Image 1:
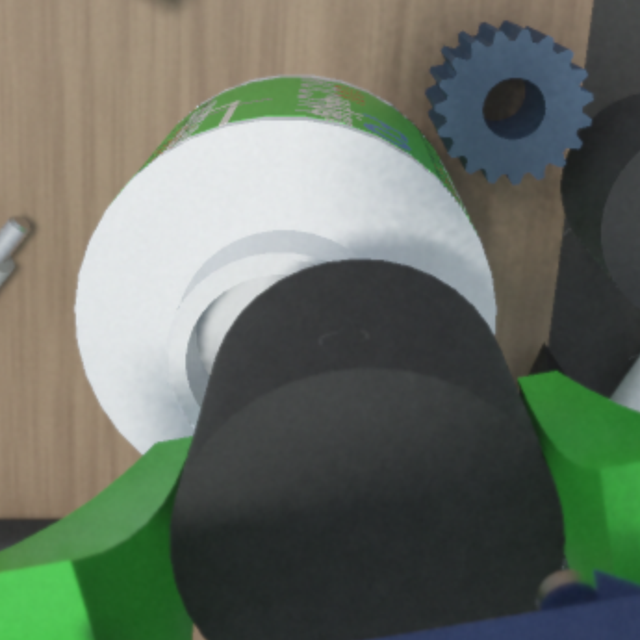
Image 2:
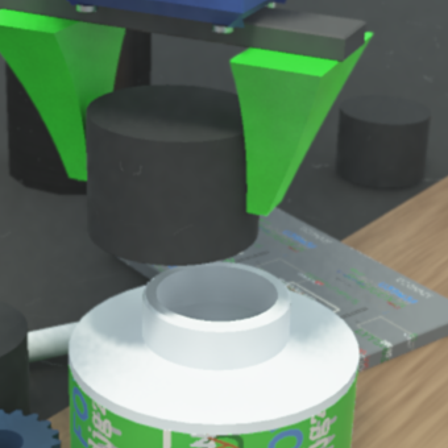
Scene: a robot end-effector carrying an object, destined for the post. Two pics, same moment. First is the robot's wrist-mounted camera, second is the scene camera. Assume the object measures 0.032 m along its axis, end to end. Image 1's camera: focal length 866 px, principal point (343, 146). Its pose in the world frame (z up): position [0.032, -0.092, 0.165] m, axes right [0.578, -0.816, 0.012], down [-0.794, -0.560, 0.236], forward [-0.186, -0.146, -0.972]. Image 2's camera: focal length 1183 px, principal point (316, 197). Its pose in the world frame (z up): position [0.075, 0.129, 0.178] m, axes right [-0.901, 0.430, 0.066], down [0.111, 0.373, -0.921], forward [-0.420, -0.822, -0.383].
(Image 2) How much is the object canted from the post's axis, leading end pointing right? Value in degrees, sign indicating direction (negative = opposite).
0

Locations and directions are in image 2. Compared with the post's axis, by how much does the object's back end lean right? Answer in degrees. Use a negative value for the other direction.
0

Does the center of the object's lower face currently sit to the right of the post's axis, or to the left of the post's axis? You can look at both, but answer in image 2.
left

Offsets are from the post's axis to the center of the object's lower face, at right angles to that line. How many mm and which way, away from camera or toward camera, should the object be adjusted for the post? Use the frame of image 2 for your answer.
4 mm toward the camera.

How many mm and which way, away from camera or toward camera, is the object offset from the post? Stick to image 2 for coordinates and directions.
4 mm away from the camera.

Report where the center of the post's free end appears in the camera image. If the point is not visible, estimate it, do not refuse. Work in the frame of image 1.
(281, 364)

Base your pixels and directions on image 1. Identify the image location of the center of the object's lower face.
(359, 398)

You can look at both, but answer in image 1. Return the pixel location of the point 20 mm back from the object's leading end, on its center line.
(364, 482)

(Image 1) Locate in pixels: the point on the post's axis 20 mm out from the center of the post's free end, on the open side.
(273, 432)

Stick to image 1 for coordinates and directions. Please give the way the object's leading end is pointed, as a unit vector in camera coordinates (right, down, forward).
[-0.01, -0.24, 0.97]

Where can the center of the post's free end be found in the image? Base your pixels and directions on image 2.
(217, 292)

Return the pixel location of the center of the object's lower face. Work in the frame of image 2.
(173, 229)

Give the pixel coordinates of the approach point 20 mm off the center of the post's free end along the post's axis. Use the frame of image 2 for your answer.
(220, 222)

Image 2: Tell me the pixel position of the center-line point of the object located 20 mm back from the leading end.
(175, 156)

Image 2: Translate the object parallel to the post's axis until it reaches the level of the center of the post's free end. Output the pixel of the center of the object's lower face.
(172, 283)

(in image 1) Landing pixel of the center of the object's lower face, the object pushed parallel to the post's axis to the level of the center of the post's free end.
(356, 348)
